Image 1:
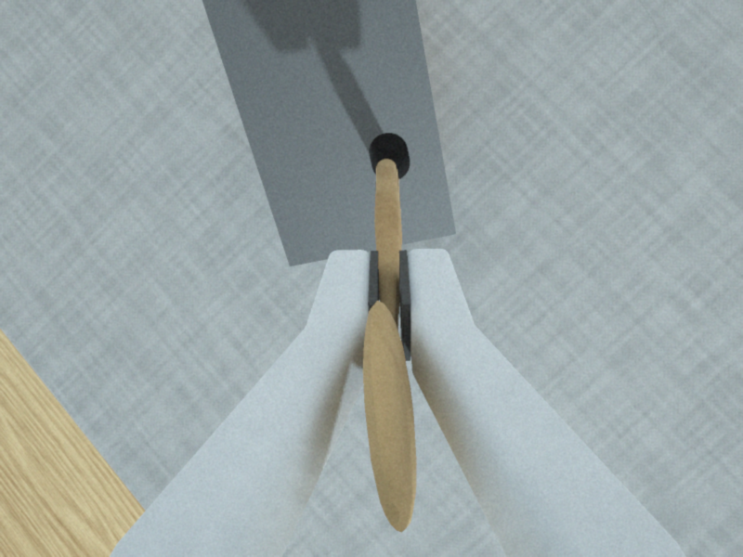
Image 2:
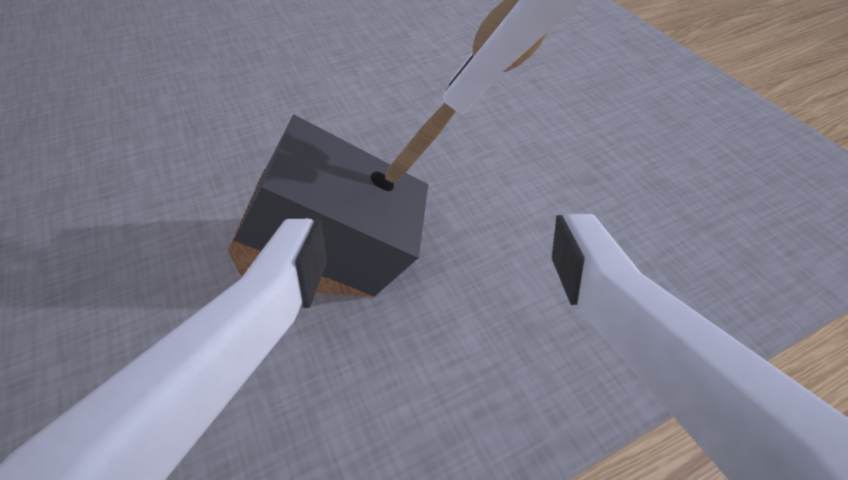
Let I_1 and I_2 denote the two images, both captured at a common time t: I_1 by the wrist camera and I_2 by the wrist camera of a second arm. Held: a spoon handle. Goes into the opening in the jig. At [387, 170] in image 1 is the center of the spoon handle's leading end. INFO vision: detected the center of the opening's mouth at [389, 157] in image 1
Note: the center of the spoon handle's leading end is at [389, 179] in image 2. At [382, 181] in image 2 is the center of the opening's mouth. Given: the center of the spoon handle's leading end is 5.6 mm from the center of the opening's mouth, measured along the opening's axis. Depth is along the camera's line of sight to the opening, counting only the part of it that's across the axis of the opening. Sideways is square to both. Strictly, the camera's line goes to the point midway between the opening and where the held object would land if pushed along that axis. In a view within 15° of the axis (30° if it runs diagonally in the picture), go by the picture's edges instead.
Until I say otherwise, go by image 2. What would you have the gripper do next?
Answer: Shift the spoon handle 2.5 mm to the left. Then slide it straight in.
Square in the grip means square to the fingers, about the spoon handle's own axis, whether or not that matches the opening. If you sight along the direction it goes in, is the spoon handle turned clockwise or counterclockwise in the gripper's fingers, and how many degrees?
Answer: Counterclockwise, 11.2 degrees
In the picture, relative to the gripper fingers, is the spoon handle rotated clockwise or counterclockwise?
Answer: It's rotated counterclockwise.
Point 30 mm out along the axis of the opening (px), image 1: [390, 190]
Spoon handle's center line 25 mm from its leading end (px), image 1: [387, 199]
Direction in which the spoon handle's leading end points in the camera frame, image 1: [0.02, -0.49, 0.87]
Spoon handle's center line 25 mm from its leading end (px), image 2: [410, 153]
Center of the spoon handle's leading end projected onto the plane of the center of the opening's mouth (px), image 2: [385, 184]
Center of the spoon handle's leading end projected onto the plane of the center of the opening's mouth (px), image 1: [387, 164]
